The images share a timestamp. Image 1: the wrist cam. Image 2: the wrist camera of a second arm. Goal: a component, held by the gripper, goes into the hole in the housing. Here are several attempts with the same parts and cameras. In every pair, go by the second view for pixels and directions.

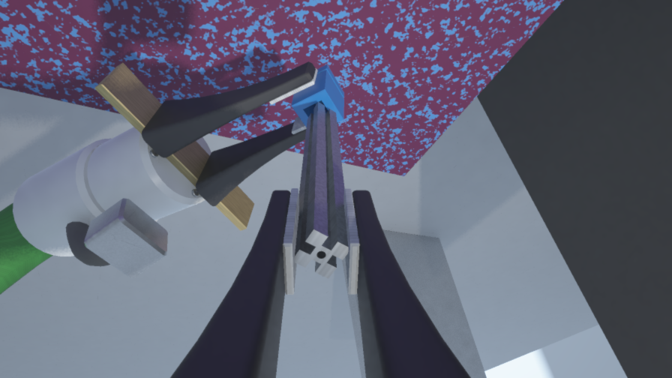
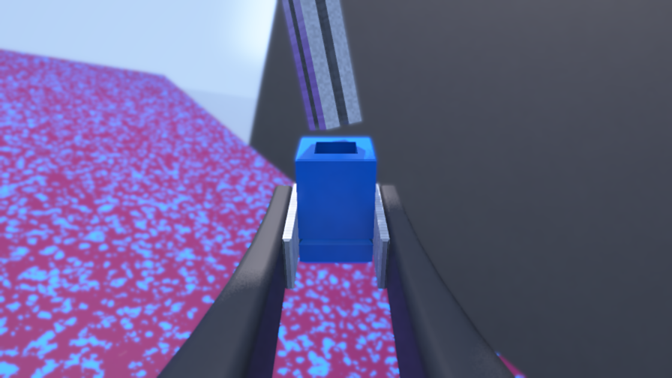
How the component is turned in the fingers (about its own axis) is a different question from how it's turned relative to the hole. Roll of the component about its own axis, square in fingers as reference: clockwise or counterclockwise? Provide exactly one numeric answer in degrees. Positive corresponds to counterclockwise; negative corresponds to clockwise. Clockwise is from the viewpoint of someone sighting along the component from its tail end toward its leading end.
-31
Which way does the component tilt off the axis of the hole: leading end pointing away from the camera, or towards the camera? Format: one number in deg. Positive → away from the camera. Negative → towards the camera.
-10
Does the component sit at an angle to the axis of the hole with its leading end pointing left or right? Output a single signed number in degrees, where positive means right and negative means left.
11
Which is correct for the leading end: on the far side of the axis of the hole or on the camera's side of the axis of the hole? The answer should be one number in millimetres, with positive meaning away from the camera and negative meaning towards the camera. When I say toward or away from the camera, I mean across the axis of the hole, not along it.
2.6

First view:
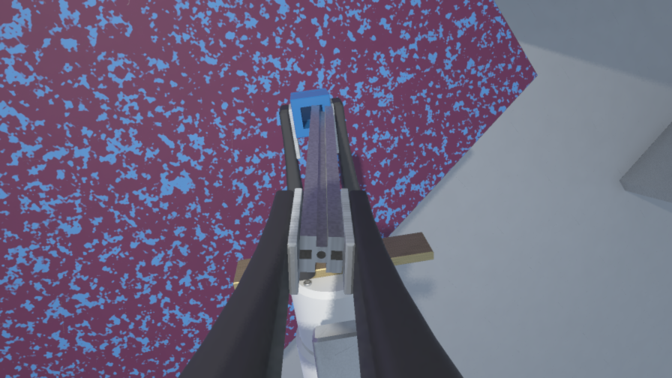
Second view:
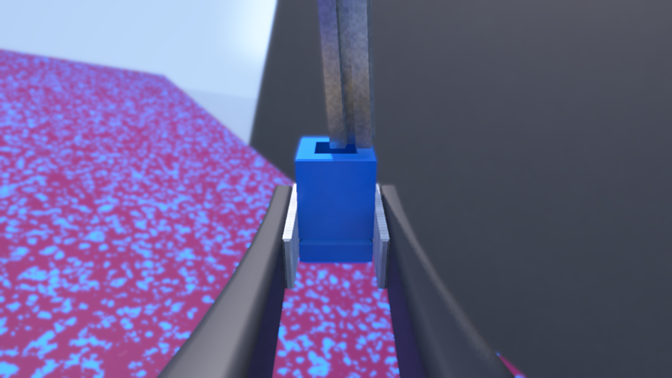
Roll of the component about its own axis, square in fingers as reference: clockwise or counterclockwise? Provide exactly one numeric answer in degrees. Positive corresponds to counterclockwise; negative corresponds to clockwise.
-2
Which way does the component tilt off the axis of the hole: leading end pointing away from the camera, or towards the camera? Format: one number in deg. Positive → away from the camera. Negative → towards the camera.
6
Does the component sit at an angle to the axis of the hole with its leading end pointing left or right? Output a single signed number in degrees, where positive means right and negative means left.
4
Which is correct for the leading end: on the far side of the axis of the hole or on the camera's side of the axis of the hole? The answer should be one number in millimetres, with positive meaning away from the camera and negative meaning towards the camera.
0.3

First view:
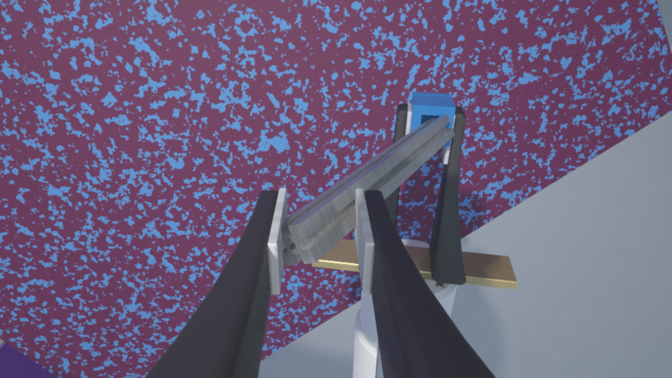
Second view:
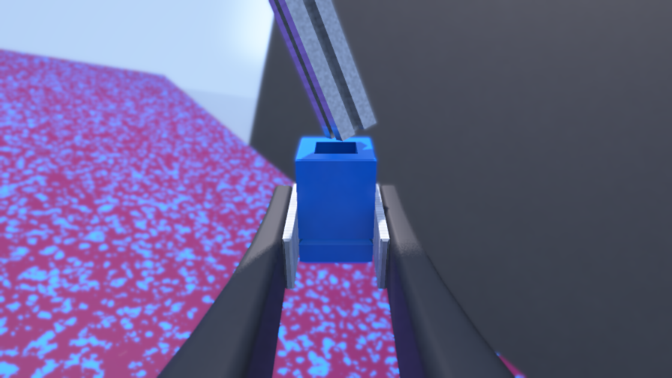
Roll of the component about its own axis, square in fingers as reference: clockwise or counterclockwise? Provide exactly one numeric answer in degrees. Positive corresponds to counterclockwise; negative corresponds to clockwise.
26
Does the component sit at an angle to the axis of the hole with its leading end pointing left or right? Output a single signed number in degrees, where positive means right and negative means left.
22
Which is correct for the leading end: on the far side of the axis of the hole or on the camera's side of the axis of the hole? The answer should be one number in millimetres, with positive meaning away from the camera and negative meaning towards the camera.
1.0
